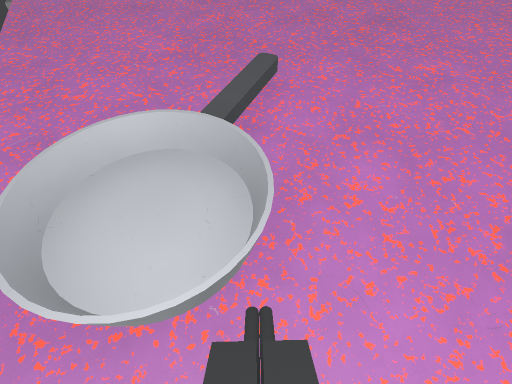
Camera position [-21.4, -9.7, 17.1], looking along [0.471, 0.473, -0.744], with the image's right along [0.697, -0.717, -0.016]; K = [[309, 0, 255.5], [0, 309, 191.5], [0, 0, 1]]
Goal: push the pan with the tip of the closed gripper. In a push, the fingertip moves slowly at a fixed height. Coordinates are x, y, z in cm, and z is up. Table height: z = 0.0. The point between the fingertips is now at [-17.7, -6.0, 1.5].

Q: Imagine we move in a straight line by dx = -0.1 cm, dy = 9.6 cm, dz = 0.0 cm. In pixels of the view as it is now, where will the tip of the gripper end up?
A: [148, 219]

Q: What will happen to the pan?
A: It slides, and turns clockwise by about 10° (seen from above).

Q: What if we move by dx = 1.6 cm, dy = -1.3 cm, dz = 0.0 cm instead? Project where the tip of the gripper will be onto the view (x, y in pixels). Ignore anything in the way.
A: [300, 321]

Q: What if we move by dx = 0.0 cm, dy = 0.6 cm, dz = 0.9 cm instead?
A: [249, 310]

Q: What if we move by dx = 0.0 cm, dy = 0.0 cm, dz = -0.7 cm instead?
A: [259, 331]

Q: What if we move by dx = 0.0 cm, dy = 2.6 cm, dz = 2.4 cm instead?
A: [218, 268]
